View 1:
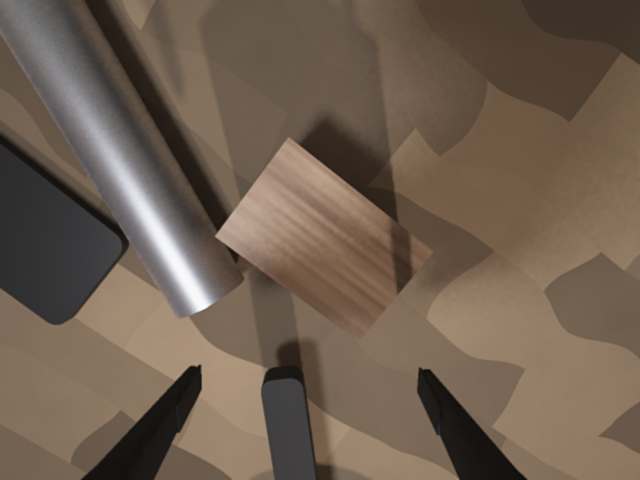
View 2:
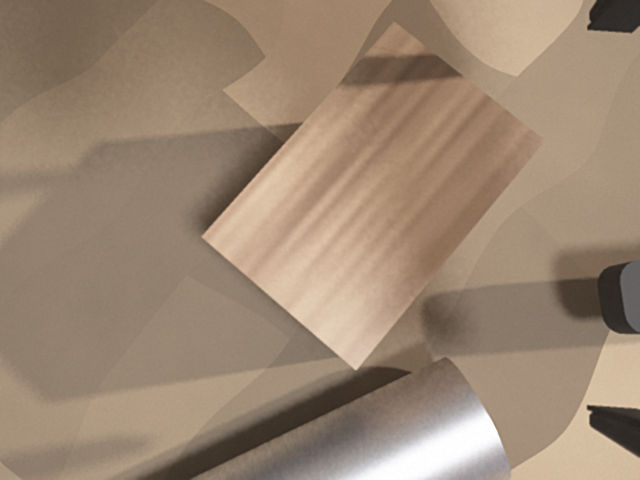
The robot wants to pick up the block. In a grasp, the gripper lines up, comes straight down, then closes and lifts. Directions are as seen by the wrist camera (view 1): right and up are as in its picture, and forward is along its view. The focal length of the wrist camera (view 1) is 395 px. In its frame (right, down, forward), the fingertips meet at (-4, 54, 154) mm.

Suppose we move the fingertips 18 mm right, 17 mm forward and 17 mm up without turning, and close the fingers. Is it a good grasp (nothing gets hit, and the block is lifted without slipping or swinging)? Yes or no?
No

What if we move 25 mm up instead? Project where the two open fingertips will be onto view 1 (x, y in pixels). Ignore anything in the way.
(202, 311) and (417, 314)

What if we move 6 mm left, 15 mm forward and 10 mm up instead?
(198, 340) and (395, 343)

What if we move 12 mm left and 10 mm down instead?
(171, 402) and (386, 405)

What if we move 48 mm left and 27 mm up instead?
(77, 306) and (293, 309)
